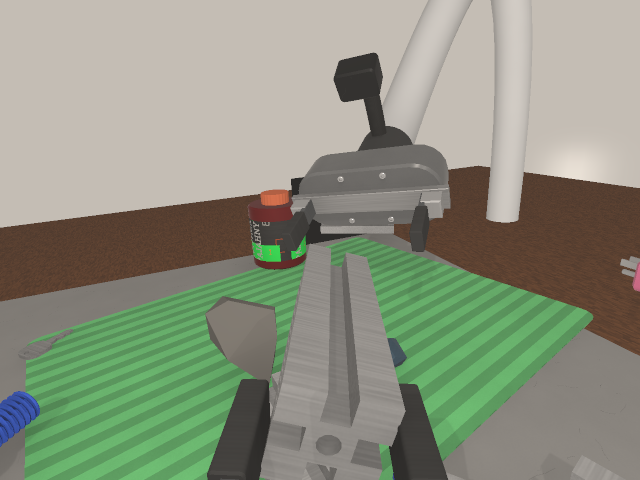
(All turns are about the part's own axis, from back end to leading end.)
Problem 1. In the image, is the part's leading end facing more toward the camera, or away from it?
away
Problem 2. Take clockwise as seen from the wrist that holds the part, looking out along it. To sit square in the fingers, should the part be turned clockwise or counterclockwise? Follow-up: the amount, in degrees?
counterclockwise, 13°
